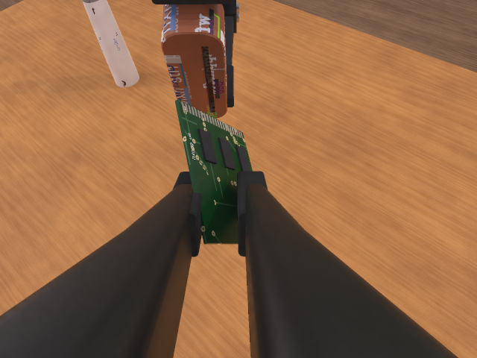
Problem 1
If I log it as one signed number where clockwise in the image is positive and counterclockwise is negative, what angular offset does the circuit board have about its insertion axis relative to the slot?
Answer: -31°
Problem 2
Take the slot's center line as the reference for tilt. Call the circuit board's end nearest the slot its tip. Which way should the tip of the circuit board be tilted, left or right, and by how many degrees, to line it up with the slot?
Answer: Right, 12 degrees
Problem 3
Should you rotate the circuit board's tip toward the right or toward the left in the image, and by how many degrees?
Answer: Toward the right, 12°
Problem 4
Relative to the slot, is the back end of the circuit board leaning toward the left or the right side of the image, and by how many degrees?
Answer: Toward the right side, 12 degrees
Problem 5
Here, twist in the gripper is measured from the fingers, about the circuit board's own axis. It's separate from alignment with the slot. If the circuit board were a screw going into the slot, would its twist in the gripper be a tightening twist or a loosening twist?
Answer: It would be a loosening twist of 31 degrees.
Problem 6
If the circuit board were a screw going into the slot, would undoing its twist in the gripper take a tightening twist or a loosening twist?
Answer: It would take a tightening twist of 31 degrees.
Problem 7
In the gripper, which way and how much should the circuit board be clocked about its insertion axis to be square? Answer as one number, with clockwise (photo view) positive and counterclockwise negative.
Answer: 31°
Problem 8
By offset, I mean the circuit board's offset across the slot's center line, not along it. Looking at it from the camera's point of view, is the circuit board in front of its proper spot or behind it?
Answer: behind
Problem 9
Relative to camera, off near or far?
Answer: Far
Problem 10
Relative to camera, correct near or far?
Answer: Near
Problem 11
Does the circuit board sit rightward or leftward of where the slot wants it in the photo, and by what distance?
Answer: Rightward, 2 mm
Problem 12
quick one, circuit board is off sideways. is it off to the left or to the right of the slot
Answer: to the right
